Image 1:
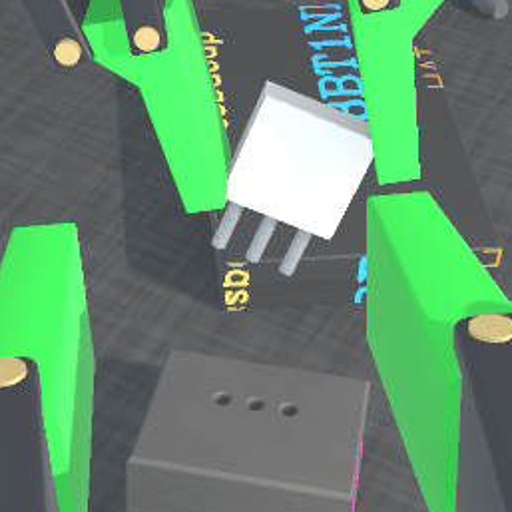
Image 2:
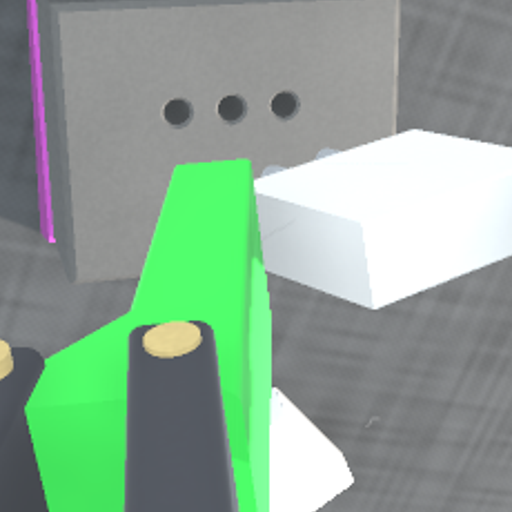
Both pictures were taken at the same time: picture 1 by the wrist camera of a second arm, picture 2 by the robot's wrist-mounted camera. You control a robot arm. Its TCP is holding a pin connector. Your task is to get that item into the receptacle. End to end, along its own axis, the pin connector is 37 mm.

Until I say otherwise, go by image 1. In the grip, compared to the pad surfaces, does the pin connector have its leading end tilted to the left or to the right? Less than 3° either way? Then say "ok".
Left

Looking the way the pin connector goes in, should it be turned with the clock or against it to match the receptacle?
With it

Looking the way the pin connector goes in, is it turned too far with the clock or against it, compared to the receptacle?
Against it

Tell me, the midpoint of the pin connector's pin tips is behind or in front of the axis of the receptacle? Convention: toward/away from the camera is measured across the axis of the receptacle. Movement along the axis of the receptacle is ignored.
Behind

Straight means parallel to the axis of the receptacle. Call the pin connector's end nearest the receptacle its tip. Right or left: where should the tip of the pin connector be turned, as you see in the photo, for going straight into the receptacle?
right

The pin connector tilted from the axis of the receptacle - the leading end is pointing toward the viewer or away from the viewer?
Toward

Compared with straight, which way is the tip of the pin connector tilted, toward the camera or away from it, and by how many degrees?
Toward the camera, 5.8°

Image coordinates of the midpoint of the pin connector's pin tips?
[252, 258]

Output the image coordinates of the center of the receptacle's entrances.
[255, 403]

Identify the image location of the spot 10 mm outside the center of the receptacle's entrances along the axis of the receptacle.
[258, 371]

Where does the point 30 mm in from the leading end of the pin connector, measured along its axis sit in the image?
[309, 140]

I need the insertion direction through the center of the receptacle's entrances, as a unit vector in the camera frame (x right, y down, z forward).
[-0.04, 0.79, 0.62]

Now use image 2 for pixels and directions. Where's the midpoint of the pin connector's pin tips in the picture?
[271, 178]

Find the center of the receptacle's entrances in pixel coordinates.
[231, 109]

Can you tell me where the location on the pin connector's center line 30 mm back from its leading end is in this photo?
[426, 219]

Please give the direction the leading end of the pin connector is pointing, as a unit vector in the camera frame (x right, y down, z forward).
[-0.60, -0.22, 0.77]

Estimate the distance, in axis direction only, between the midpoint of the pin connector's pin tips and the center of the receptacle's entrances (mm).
39.0 mm

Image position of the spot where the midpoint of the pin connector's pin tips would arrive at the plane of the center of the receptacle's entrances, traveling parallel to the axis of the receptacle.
[204, 93]

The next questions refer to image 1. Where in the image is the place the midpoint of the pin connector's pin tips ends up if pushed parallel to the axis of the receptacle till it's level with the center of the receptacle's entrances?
[240, 394]

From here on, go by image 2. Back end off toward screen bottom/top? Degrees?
Toward screen top, 7.1°

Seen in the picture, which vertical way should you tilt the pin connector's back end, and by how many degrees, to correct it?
Down, 7.1°
